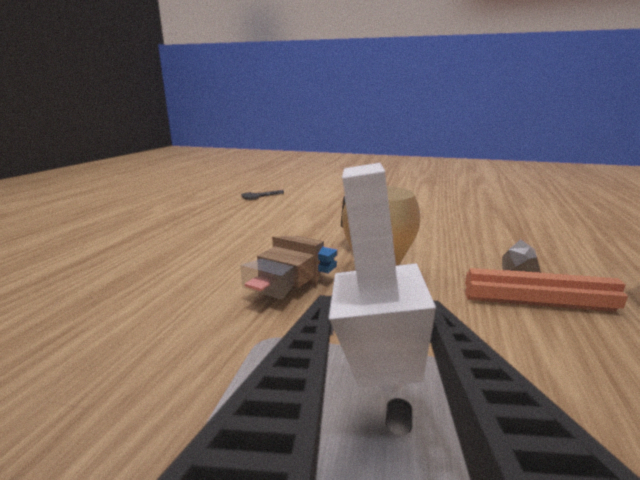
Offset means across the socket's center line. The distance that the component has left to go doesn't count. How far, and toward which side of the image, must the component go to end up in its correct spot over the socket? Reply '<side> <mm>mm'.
right 4mm
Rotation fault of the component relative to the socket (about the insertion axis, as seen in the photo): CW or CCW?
CCW
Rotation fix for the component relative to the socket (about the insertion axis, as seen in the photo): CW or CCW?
CW
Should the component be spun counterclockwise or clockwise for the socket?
Clockwise
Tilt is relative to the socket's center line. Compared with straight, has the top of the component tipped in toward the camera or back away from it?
It has tipped 3 degrees back away from the camera.
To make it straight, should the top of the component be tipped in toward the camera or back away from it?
It should be tipped 3 degrees in toward the camera.
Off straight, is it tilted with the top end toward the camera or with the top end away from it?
Top away
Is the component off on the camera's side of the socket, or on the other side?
the other side
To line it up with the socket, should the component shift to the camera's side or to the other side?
the camera's side
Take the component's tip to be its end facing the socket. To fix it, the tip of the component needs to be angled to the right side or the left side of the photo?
It needs to be angled to the left side.
